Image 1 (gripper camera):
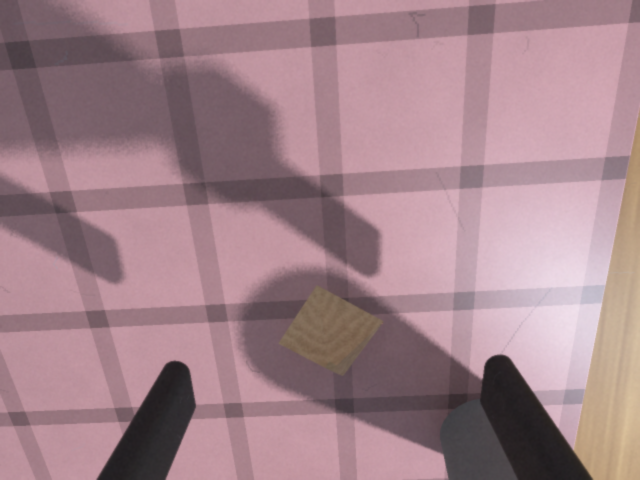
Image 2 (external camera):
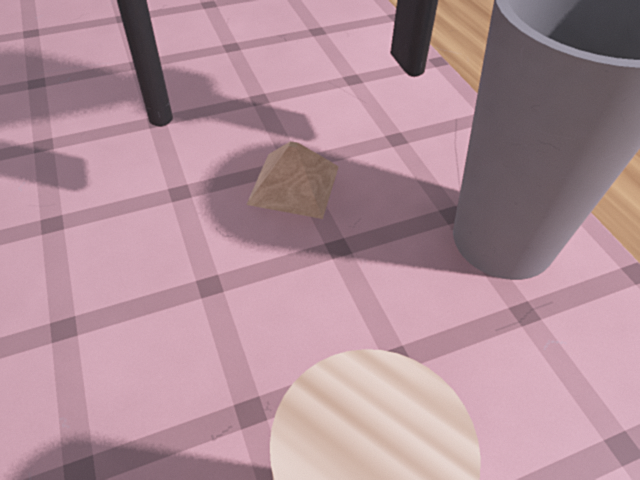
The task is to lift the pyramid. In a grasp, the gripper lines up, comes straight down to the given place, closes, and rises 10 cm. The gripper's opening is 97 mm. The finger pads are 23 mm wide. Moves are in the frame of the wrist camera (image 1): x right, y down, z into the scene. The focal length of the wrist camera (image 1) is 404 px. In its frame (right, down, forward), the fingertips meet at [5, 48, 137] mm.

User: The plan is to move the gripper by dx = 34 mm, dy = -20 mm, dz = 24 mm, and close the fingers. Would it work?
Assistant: No.

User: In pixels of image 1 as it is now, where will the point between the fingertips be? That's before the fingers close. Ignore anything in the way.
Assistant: [418, 312]

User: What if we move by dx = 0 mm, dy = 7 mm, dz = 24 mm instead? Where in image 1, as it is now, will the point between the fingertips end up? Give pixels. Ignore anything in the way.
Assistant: [333, 379]

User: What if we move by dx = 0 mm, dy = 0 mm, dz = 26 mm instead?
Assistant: [333, 359]

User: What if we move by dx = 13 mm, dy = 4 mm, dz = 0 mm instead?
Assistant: [373, 394]

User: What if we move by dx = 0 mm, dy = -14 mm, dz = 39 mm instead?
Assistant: [332, 318]

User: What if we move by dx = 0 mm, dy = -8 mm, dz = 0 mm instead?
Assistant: [335, 359]

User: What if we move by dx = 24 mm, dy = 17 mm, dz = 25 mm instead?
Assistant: [393, 403]
